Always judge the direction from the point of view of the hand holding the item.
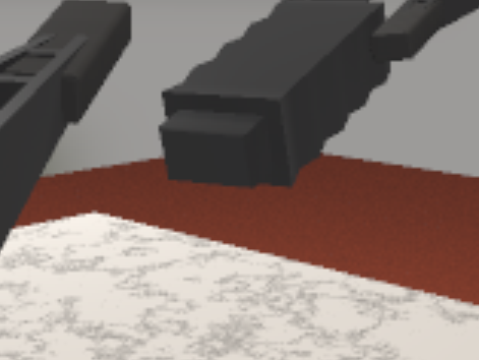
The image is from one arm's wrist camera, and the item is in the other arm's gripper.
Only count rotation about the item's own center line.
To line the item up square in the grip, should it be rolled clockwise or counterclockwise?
clockwise
